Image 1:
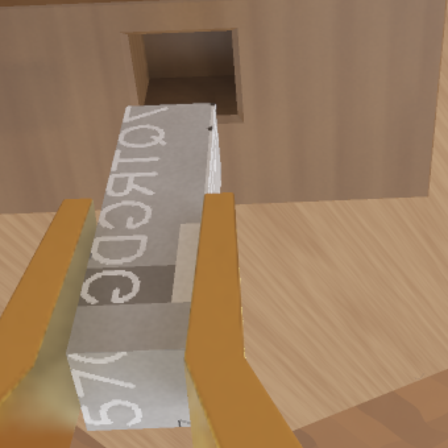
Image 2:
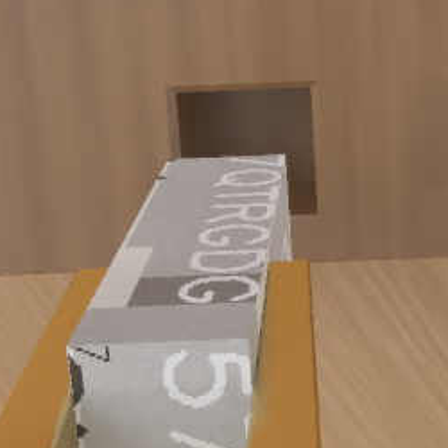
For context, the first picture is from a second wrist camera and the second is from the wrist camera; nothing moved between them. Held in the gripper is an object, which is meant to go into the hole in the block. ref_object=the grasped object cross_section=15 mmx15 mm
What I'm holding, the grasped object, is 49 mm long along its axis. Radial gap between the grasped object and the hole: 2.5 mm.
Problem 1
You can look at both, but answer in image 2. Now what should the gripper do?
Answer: It's lined up and straight, so guide it straight in.

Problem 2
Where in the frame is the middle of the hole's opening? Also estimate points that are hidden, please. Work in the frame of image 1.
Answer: (184, 79)

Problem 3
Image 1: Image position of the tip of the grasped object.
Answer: (175, 139)

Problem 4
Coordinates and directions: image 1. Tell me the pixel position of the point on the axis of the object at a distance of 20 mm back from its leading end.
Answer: (163, 220)

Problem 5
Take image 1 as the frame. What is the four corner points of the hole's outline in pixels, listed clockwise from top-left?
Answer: (126, 37), (231, 33), (237, 118), (140, 122)

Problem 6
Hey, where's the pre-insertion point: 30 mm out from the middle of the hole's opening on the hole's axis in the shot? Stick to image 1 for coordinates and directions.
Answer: (170, 179)

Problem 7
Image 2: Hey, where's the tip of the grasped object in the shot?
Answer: (231, 211)

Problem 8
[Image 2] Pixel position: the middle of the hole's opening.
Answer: (246, 156)

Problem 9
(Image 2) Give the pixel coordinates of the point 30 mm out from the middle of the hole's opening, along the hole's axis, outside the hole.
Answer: (222, 233)

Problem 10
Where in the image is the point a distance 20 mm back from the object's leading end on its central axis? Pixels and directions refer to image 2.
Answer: (211, 276)

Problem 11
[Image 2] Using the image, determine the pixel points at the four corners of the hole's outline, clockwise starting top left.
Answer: (174, 94), (310, 89), (317, 217), (185, 222)

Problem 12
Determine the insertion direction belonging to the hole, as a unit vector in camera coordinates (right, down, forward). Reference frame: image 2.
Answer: [-0.01, -0.25, 0.97]

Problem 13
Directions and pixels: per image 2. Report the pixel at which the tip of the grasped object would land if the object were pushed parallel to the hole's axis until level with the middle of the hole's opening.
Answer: (246, 162)

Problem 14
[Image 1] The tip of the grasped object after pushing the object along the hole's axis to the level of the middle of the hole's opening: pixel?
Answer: (184, 75)

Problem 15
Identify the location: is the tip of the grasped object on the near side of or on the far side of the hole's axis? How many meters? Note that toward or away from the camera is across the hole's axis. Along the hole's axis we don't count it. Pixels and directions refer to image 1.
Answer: Near side, 0.001 m
